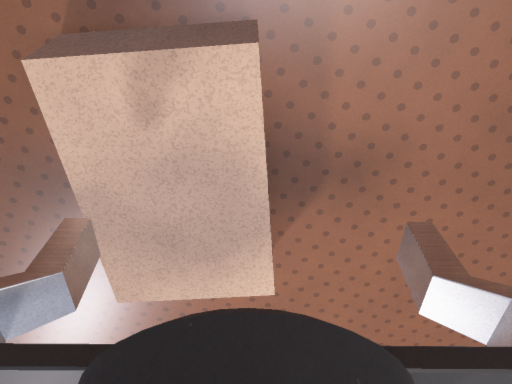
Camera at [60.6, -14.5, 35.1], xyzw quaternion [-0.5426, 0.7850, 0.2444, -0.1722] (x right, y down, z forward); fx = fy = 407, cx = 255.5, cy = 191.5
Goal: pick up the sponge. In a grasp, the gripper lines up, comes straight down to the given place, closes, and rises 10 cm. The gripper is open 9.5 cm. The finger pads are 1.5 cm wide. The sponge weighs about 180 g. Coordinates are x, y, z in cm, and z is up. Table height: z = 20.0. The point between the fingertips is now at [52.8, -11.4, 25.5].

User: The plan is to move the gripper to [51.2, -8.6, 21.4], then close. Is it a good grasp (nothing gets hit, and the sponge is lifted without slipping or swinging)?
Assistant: Yes
